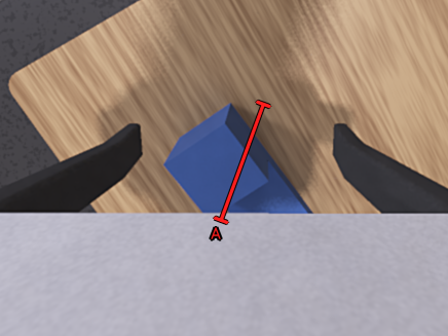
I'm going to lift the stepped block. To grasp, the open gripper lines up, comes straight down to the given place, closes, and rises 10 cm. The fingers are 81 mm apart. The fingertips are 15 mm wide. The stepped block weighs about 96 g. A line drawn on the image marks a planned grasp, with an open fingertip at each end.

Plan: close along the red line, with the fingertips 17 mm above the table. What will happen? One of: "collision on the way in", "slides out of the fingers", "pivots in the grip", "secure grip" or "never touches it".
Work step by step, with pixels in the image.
Open fingertips: (221, 220) and (263, 104)
Way in: clear.
The fingers overlap it by 21 mm from their tips.
They meet a corner or a slope.
That's too steep for friction to hold.
Answer: slides out of the fingers
